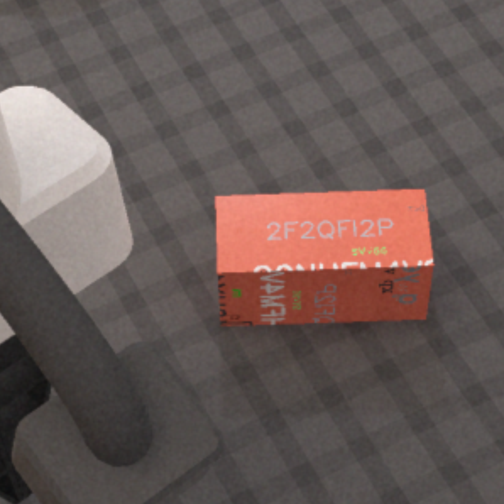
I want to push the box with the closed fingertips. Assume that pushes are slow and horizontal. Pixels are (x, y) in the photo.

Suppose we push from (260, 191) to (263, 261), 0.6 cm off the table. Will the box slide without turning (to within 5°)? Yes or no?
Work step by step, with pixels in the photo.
In the photo, it goes mostly down.
The center of mass is at (321, 258). Projected to the push's height, it's at (321, 274).
The push's line passes left of the center of mass.
Pushing down, left of the center of mass, turns it counterclockwise.
Answer: No
